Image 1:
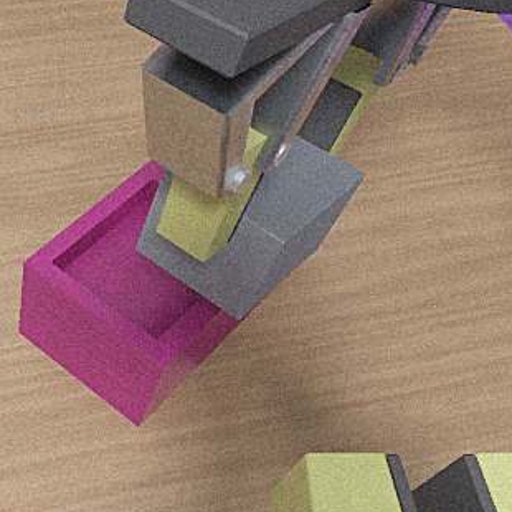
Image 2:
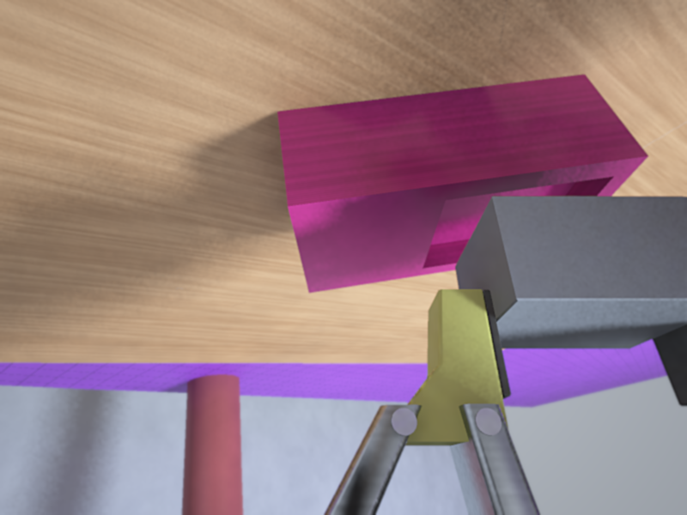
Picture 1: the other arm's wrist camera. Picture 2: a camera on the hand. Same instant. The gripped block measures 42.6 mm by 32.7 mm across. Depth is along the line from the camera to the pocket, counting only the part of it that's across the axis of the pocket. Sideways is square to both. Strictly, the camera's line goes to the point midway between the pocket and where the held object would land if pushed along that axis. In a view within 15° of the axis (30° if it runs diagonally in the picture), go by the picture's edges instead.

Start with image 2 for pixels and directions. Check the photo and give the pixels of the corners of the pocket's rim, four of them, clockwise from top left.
(445, 200), (614, 176), (550, 248), (422, 268)
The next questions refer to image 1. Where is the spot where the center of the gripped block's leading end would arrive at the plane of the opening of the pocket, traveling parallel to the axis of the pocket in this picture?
(211, 287)
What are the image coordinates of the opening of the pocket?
(154, 253)
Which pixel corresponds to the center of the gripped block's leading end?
(228, 250)
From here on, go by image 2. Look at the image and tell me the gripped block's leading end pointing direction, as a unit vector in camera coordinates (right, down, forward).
[0.00, -0.87, 0.49]
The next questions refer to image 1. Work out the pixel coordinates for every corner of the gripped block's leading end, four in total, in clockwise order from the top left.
(134, 250), (220, 190), (317, 250), (238, 321)
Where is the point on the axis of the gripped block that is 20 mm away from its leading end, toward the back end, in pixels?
(260, 188)
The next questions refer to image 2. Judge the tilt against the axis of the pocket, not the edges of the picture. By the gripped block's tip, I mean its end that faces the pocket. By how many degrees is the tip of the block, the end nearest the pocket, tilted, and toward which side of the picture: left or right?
8.1° to the right
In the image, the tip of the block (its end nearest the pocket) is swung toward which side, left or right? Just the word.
right
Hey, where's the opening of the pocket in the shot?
(506, 228)
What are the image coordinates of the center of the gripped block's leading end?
(553, 235)
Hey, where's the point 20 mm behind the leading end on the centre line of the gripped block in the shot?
(576, 308)
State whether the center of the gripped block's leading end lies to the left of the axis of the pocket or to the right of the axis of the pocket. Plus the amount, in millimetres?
right, 10.1 mm
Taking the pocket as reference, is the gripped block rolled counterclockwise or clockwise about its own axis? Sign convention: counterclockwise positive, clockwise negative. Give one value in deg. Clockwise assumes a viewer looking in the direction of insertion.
-0.6
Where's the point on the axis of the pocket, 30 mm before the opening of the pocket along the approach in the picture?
(545, 313)
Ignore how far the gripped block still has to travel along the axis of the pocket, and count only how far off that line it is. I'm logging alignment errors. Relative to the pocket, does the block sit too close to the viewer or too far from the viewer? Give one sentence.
It sits too close to the viewer.
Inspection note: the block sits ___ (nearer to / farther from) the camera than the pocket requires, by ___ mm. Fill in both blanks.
Nearer to, 17.1 mm
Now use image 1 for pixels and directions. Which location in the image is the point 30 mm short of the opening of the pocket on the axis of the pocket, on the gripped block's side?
(179, 174)
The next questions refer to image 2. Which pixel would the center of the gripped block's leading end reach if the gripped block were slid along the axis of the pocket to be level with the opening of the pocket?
(528, 188)
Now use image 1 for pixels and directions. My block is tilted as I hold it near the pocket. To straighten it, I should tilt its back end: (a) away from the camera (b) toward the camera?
b
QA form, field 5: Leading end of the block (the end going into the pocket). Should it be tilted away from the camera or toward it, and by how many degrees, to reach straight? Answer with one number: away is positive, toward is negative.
9.1°
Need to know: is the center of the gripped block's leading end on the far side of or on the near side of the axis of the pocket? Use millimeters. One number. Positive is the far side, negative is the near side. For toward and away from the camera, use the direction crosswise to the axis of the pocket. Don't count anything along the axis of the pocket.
-6.1
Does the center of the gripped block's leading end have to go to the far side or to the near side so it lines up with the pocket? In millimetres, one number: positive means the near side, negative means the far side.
-6.1
